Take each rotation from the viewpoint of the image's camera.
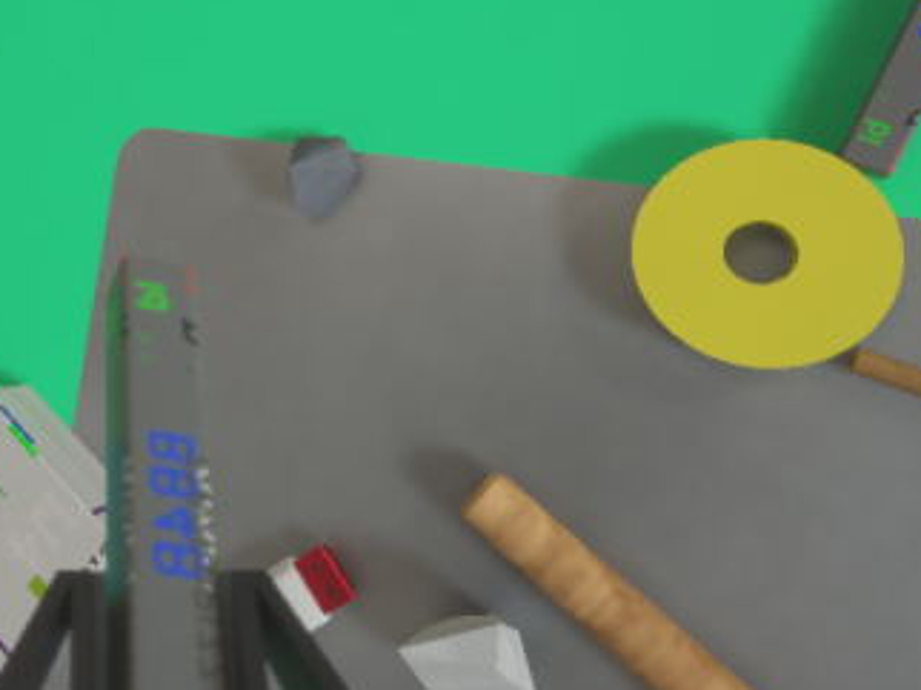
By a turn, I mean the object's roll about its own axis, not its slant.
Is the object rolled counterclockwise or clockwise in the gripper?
Clockwise
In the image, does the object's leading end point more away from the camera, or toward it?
Away
